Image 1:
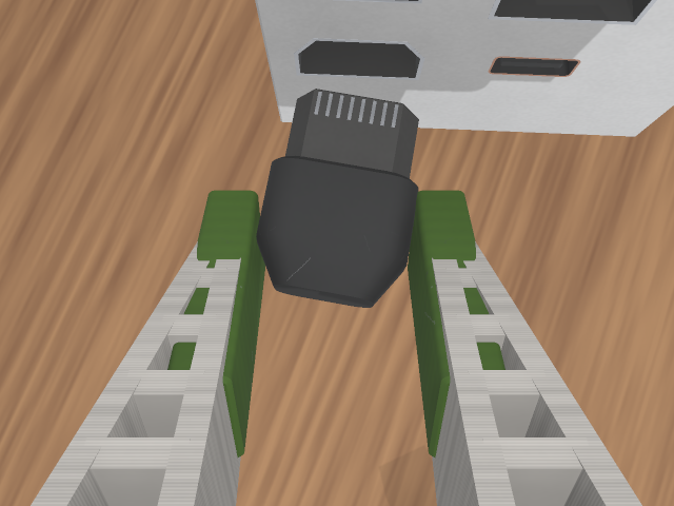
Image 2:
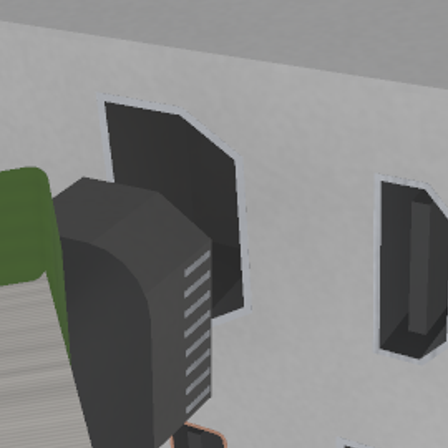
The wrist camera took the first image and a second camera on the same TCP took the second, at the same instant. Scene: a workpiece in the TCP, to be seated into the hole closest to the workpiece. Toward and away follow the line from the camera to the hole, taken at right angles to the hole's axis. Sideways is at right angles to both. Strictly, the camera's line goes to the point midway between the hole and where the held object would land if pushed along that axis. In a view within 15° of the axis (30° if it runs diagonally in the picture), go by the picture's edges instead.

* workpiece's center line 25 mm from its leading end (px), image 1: (328,271)
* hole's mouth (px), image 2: (177,221)
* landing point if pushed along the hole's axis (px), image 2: (218,232)
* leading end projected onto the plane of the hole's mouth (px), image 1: (360,48)
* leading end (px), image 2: (150,303)
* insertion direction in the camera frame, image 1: [0.04, -0.98, 0.19]
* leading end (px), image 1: (357,110)

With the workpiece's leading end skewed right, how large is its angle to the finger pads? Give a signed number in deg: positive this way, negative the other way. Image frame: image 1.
10

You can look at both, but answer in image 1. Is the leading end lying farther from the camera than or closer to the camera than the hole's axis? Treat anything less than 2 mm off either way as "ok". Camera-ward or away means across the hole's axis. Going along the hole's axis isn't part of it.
closer
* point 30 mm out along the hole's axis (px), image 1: (351,244)
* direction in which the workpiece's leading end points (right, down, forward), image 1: [0.18, -0.96, 0.21]
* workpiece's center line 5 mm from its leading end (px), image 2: (114,334)

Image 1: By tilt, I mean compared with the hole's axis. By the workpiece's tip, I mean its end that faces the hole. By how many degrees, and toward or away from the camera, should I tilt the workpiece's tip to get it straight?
2 degrees, toward the camera.

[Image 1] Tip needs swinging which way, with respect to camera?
Toward the camera.
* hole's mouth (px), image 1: (358,59)

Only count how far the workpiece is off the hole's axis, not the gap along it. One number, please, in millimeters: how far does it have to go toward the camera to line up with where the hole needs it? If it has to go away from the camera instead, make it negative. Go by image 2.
-2.3 mm

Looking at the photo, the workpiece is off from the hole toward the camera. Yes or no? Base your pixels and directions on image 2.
Yes
